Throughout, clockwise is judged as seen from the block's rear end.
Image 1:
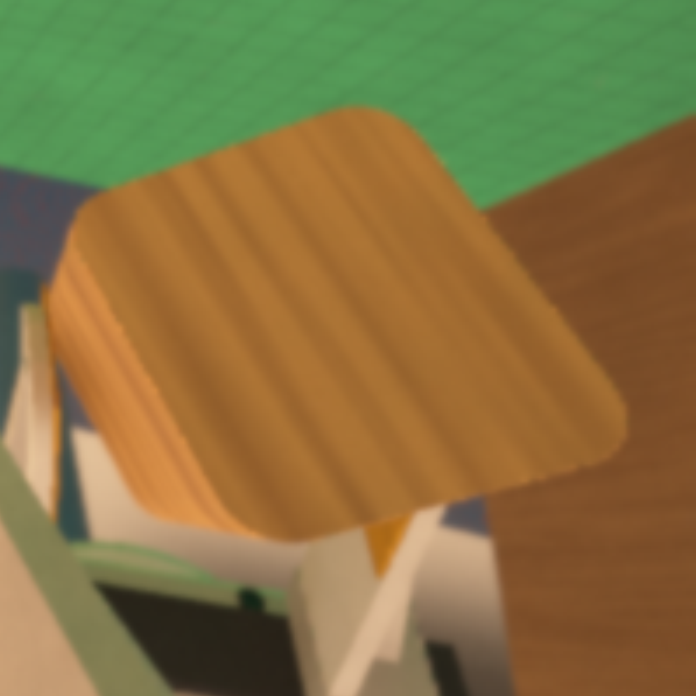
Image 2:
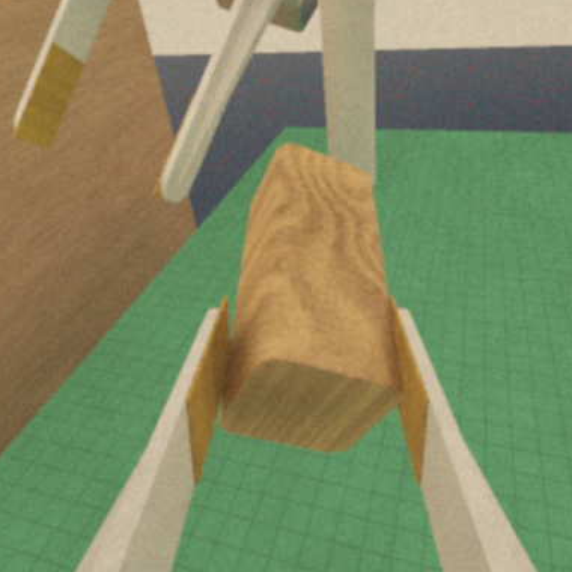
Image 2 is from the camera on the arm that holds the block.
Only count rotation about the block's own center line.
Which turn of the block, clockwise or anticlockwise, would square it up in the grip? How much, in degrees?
24° anticlockwise
